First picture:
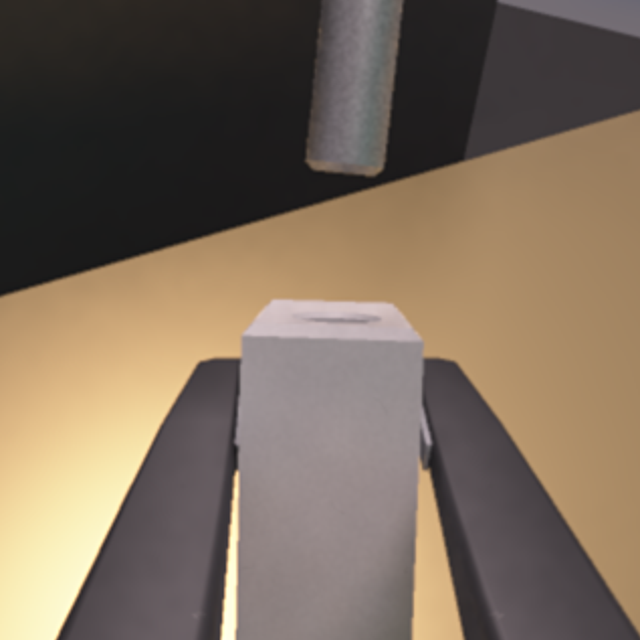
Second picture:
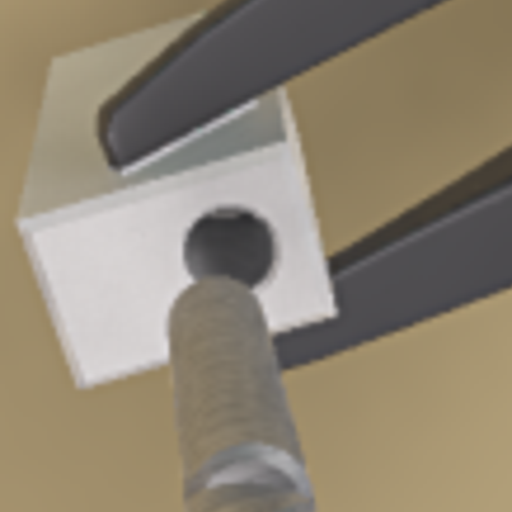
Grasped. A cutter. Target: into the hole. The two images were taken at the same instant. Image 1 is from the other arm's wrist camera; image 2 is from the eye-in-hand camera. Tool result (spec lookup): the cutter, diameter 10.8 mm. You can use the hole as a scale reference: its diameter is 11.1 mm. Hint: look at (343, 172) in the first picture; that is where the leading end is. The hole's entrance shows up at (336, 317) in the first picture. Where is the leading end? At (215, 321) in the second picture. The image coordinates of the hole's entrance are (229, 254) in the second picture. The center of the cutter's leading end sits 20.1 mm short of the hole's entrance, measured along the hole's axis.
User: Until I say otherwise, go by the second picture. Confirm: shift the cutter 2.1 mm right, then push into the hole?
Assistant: Not yet. Tilt the cutter's tail end 2 deg left and 5 deg away from the camera, pivoting on its leading end. Then make that move, and guide it straight in.
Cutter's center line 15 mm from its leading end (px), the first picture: (355, 62)
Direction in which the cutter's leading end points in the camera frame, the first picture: [-0.10, 0.99, 0.12]
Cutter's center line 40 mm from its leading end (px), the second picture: (241, 459)
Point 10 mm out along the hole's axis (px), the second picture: (231, 285)
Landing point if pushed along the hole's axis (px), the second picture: (211, 255)
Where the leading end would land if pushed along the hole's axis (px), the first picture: (339, 315)
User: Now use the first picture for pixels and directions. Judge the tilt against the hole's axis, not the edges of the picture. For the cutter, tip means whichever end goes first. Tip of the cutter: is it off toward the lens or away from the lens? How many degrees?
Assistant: Away from the lens, 3°
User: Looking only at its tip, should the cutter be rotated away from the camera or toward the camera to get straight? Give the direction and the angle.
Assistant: Toward the camera, 3°
